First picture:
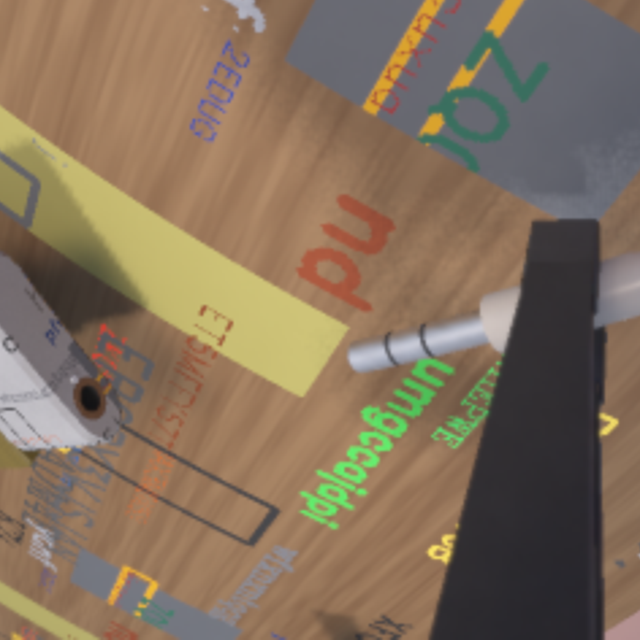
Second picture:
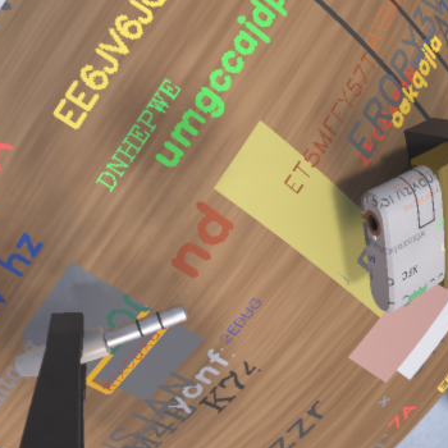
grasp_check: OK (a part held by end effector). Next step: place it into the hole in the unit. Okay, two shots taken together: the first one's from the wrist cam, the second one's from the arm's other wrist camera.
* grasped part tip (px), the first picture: [354, 358]
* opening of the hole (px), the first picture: [90, 398]
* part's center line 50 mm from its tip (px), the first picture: [601, 293]
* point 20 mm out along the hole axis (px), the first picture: [144, 390]
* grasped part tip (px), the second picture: [186, 310]
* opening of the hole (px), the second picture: [372, 223]
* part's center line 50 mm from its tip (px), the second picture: [53, 357]
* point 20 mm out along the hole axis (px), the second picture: [331, 243]
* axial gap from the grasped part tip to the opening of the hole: 79.5 mm
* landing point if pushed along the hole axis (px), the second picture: [376, 225]
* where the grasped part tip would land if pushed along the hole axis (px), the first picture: [85, 405]
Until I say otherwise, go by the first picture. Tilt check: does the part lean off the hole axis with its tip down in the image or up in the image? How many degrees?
0°
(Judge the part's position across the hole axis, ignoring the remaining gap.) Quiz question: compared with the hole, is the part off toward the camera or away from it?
Toward it
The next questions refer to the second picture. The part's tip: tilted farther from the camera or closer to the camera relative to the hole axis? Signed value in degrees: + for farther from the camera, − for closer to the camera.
0
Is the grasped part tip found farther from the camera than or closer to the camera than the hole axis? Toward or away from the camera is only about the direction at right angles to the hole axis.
closer
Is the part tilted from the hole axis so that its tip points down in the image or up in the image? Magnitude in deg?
0°
